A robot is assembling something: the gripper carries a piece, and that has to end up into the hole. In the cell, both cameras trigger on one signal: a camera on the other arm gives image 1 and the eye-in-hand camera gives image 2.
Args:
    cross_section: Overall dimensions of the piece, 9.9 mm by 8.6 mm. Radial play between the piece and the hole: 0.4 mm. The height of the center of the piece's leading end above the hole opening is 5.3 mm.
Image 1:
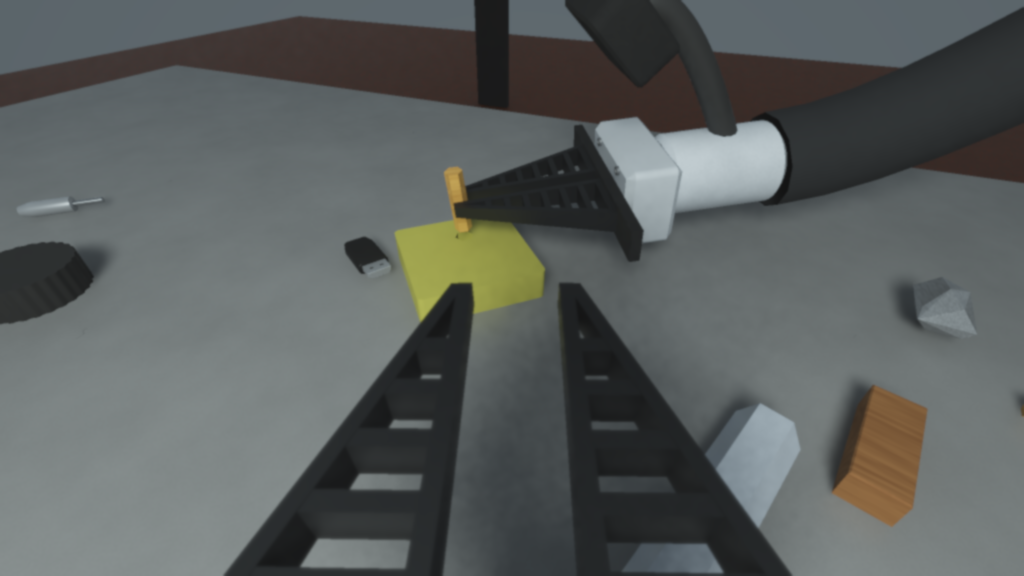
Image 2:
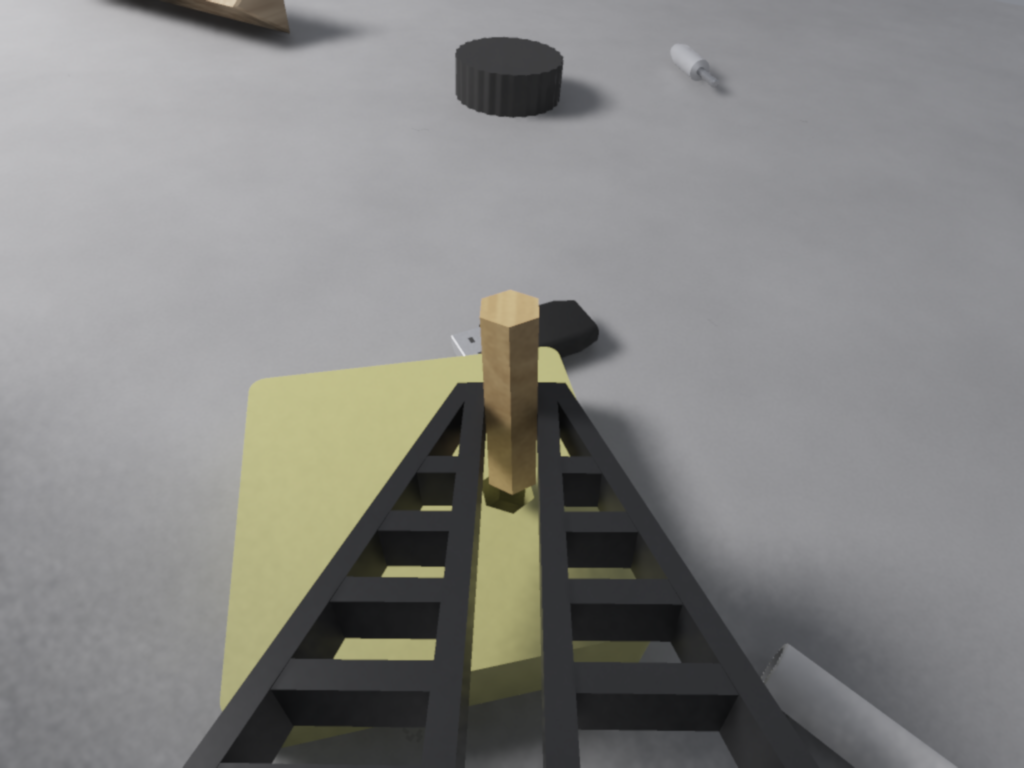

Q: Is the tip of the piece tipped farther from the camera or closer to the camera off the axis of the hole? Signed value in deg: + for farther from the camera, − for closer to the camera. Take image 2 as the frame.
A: -5.2
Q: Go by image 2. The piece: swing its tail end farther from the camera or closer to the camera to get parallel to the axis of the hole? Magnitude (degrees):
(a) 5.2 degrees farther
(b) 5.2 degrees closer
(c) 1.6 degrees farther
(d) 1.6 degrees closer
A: b
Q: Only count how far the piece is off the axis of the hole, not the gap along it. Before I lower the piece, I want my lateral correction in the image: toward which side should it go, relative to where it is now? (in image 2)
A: The left.
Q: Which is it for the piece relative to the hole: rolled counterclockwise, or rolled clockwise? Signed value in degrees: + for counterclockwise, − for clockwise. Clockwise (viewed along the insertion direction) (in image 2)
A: -13.8
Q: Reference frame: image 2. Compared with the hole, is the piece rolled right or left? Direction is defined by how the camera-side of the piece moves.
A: left
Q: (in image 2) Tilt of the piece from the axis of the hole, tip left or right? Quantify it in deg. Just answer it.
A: right, 4.4 degrees
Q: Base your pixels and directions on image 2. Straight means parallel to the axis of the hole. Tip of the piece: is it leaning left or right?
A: Right.
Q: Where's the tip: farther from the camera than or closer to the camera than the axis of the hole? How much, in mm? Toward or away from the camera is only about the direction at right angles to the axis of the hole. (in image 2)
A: 0 mm
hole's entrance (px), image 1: (464, 235)
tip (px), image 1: (463, 227)
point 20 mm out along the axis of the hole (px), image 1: (462, 205)
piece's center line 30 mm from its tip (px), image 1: (455, 182)
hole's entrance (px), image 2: (507, 489)
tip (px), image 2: (512, 473)
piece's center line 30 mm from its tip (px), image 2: (510, 345)
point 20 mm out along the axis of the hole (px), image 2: (513, 423)
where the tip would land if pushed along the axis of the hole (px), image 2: (511, 489)
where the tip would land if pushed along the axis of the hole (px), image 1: (464, 235)
